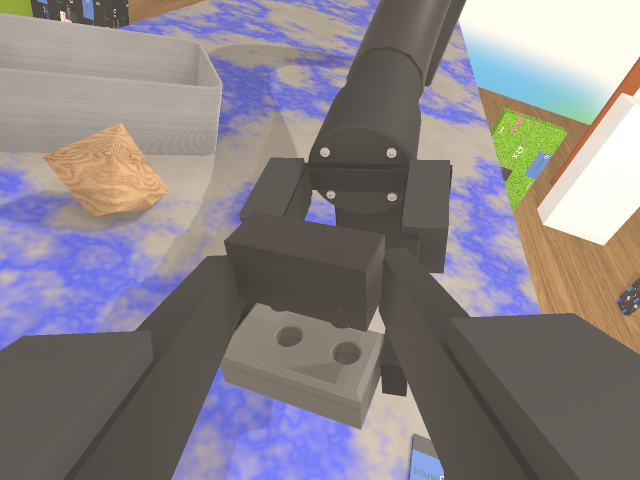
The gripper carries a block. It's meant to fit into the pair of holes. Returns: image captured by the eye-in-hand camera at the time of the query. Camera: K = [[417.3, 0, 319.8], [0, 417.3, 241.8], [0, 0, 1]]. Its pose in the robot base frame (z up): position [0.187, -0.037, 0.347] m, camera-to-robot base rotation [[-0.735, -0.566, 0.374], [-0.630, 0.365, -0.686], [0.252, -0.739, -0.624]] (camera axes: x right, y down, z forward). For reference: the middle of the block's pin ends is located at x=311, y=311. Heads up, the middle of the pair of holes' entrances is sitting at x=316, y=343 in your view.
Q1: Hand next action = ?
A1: It's lined up and straight, so push it straight in.
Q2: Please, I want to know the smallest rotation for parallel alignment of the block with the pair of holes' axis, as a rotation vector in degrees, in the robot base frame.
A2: [0, 0, 0]
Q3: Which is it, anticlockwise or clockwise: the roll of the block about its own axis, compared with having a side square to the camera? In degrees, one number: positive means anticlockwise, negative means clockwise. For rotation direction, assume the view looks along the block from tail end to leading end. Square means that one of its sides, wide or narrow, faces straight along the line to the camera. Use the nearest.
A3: -29
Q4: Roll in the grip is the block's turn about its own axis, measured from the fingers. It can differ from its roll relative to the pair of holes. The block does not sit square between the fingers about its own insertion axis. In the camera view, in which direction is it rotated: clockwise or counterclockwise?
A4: Clockwise
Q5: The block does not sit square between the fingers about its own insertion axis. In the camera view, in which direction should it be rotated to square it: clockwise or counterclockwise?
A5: Counterclockwise
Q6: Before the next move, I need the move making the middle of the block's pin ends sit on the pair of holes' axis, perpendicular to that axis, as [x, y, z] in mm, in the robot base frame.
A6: [-0.3, -0.3, 0.1]
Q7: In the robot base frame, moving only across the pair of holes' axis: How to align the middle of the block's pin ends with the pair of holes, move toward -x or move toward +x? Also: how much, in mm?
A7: 0.3 mm -x
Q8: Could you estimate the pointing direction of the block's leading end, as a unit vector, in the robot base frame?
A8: [-0.29, -0.14, -0.95]
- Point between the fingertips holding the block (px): x=308, y=283
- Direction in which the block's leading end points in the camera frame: [0.07, 0.81, 0.58]
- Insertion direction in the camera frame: [0.07, 0.81, 0.58]
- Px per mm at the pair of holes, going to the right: 3.1
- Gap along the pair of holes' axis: 14.2 mm
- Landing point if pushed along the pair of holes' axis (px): x=315, y=343
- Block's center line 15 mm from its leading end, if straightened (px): x=307, y=273
